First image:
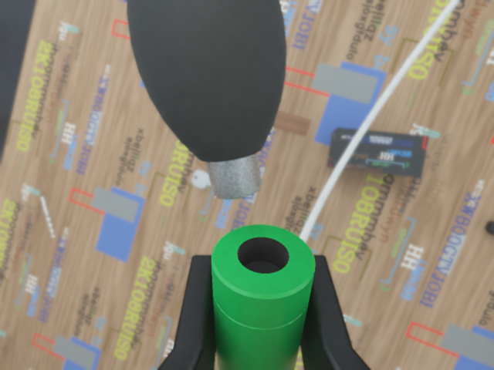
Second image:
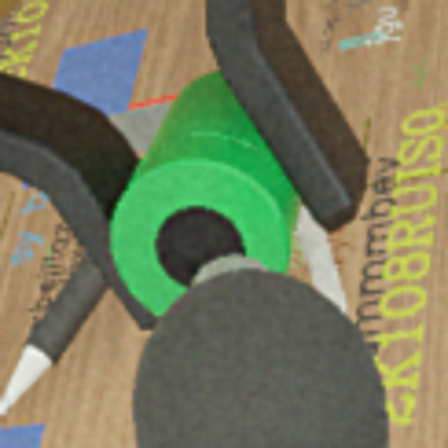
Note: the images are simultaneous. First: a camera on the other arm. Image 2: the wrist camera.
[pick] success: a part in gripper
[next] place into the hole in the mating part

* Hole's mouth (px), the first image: (263, 253)
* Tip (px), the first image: (237, 189)
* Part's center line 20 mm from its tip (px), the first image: (209, 38)
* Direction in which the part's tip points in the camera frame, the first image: [0.16, 0.92, 0.35]
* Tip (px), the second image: (233, 294)
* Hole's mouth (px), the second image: (199, 249)
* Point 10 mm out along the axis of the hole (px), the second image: (182, 298)
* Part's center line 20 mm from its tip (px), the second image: (261, 420)
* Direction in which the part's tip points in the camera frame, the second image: [-0.13, -0.58, 0.80]
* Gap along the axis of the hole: 10.8 mm
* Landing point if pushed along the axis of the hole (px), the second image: (249, 242)
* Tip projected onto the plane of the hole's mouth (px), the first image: (237, 245)

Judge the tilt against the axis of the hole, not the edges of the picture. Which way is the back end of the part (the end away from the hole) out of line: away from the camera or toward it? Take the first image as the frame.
Away from the camera

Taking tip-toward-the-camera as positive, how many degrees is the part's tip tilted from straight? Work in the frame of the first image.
7 degrees

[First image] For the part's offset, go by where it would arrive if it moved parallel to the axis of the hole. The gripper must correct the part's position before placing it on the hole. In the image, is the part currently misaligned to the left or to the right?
To the left

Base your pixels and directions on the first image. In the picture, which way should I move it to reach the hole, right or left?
right

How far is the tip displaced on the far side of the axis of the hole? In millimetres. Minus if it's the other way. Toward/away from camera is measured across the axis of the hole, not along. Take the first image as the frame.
1.6

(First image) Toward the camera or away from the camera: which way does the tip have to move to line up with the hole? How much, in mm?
Toward, 1.6 mm

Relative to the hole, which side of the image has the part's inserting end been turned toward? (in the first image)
Right

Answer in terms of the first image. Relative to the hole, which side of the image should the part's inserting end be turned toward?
Left

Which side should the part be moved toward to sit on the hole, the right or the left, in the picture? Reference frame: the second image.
left

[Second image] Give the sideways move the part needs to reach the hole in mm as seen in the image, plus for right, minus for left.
-4.0 mm
